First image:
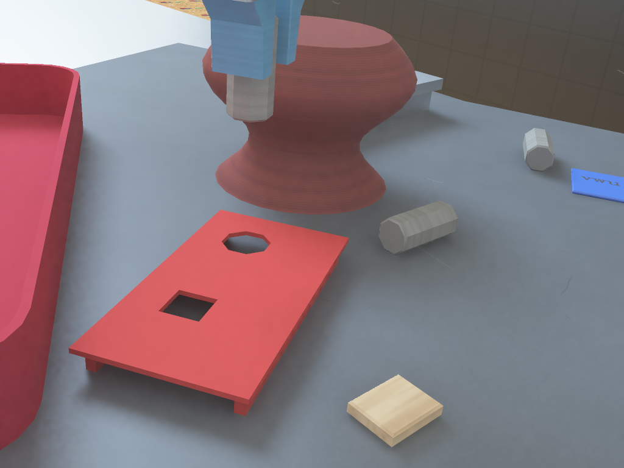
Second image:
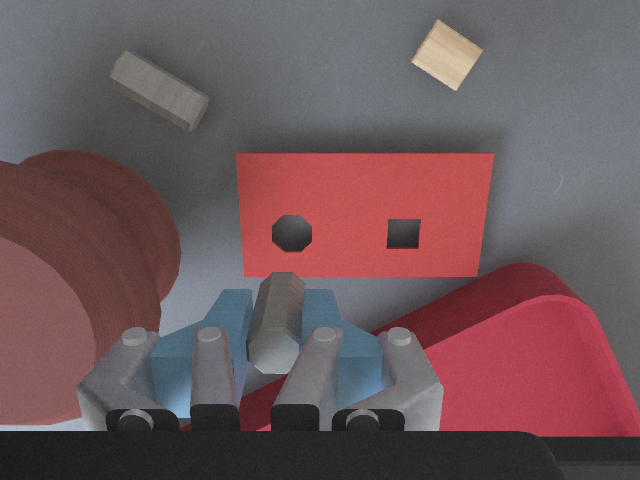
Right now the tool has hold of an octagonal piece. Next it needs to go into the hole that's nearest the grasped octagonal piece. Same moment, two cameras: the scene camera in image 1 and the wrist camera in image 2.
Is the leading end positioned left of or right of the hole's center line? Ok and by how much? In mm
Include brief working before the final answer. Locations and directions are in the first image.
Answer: Leading end at (249, 116), hole at (246, 242)
Gap along the axis ≈ 43.0 mm
Pushed straight in, it lands at (243, 241)
Its miss has a component of 2.5 px left
Scale that way ≈ 3.04 px/mm
Offset = 2.5 / 3.04 = 0.8 mm
Answer: Left, 0.8 mm
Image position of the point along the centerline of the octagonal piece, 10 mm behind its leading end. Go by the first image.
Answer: (250, 83)
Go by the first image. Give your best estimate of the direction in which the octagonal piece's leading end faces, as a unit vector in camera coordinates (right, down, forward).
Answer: [-0.08, 0.89, 0.45]
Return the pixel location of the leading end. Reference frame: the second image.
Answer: (283, 290)
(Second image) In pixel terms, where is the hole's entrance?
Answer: (291, 234)
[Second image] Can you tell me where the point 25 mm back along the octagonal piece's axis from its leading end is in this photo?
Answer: (275, 340)
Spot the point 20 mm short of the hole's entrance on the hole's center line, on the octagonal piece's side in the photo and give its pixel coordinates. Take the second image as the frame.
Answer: (288, 255)
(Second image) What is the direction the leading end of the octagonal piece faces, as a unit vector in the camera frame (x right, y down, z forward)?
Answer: [0.00, -0.38, 0.92]
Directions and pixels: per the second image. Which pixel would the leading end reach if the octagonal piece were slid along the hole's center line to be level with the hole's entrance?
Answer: (291, 236)
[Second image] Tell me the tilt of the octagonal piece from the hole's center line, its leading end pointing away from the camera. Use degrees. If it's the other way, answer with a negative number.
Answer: 0
